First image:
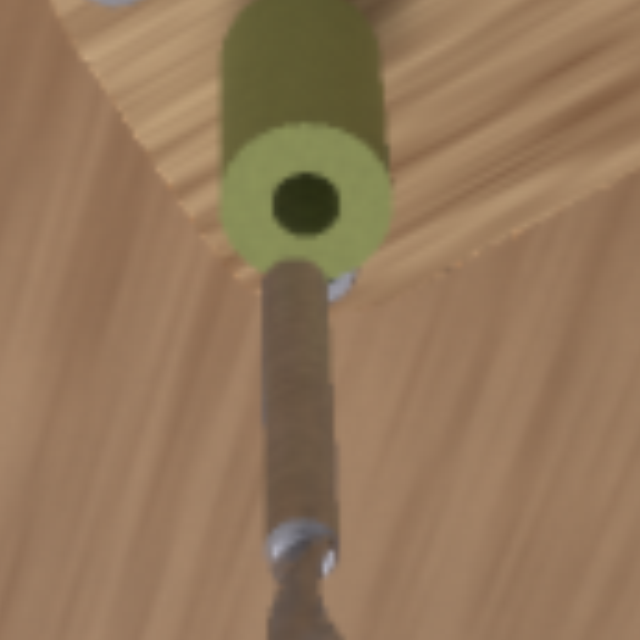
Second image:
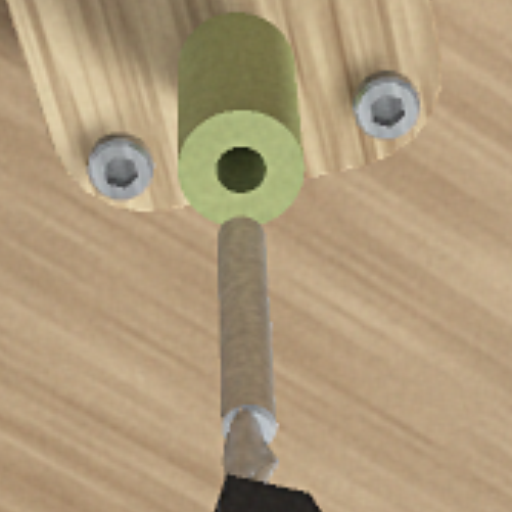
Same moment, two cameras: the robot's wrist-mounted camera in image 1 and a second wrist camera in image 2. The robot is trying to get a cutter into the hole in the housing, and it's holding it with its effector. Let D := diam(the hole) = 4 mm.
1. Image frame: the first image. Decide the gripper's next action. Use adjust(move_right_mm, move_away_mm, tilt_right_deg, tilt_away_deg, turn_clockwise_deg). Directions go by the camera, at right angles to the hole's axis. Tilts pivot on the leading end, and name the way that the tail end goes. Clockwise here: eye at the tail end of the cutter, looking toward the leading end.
adjust(0.8, 0.0, 0, 0, 0)
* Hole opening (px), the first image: (306, 204)
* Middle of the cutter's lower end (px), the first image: (294, 284)
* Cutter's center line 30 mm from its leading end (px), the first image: (303, 577)
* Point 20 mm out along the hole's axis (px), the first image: (312, 374)
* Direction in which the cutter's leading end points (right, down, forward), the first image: [-0.03, -0.62, 0.78]
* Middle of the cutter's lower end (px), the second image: (241, 236)
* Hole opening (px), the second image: (241, 169)
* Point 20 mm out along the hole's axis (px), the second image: (246, 291)
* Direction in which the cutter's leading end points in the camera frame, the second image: [-0.03, -0.62, 0.78]
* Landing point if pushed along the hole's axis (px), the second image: (238, 179)
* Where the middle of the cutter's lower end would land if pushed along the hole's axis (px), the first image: (292, 205)
